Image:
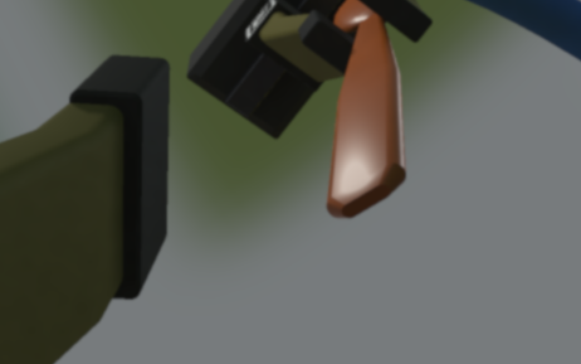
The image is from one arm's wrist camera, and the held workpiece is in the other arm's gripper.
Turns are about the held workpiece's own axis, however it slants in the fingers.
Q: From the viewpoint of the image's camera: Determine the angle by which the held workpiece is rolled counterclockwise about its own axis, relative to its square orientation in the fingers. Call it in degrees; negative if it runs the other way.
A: -18

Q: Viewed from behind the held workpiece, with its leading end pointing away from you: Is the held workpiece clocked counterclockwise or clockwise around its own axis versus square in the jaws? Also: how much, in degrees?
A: counterclockwise, 18°

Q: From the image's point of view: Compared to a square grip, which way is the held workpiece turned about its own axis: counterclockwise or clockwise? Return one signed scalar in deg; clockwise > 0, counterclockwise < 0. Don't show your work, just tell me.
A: 18

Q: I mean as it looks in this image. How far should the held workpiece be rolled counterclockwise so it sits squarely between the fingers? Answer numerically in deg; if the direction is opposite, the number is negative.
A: 18
